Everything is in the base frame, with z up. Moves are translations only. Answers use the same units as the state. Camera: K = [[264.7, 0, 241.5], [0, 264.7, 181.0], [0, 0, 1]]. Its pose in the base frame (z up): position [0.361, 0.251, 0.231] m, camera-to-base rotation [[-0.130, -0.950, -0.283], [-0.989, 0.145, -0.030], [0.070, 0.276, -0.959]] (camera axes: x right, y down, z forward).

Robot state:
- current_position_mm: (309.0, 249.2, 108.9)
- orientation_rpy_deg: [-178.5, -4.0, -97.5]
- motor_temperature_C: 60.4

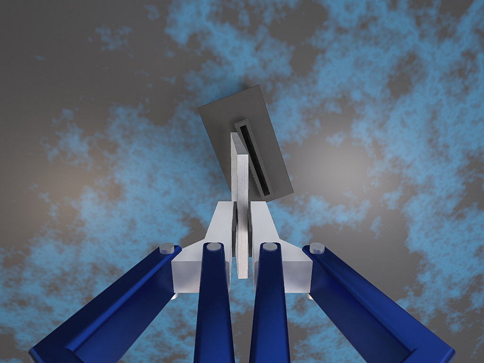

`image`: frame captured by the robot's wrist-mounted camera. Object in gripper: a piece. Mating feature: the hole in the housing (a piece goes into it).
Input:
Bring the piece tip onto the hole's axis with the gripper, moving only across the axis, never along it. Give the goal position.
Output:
(312.8, 230.5, 108.9)
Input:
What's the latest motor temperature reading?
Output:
60.4 C
